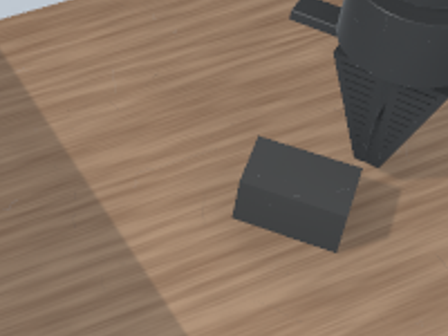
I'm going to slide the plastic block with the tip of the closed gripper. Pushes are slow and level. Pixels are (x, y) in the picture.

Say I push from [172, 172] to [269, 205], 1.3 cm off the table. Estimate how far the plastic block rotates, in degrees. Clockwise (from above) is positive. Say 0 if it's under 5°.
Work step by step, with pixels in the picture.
In the picture, it goes mostly right.
The center of mass is at [296, 193].
The push's line passes below the center of mass.
Pushing right, below the center of mass, turns it counterclockwise.
Answer: -10
